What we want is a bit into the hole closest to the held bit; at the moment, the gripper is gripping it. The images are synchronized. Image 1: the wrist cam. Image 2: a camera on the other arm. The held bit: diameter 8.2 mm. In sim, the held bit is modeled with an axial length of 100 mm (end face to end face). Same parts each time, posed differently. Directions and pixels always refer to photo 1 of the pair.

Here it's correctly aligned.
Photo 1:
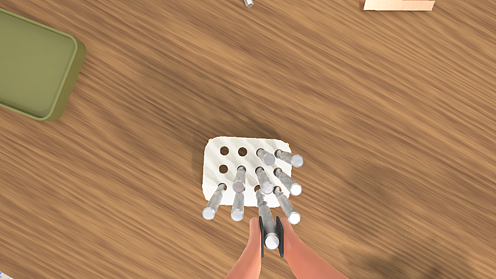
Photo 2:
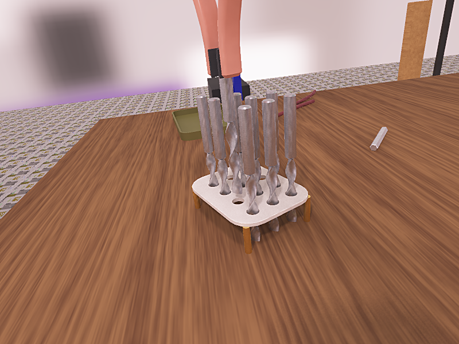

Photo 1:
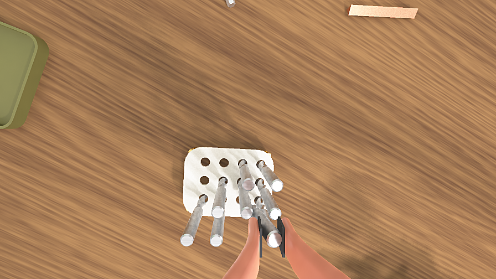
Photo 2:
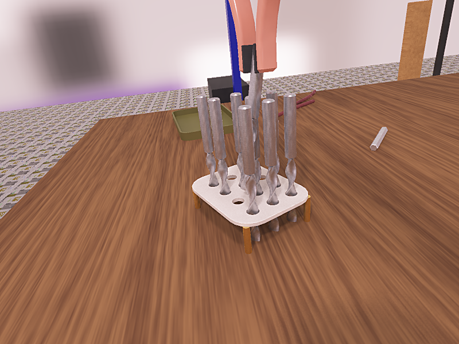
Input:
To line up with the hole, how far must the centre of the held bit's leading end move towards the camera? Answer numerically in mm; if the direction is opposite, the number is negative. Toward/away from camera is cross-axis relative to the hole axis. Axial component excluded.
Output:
-6
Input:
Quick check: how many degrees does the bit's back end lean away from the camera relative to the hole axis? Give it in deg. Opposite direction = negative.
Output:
-7
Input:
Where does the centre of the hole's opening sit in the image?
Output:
(240, 200)
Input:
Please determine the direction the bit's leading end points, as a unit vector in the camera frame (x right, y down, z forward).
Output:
[-0.18, 0.07, 0.98]

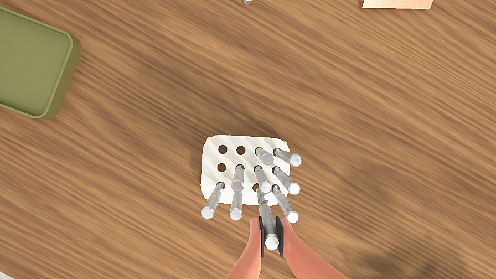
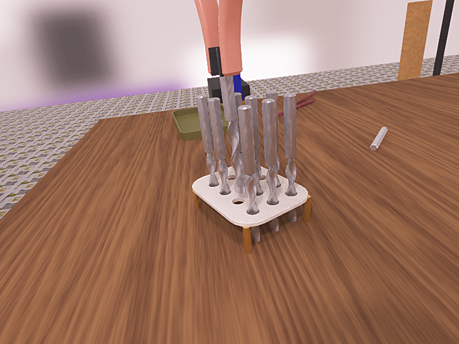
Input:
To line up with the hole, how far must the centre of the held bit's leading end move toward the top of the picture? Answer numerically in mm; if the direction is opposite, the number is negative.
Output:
-1
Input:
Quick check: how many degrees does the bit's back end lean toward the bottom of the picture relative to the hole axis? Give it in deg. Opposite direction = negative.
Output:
1
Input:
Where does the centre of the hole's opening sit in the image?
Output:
(257, 187)
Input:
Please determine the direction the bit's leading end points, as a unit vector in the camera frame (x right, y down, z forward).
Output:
[0.00, -0.02, 1.00]
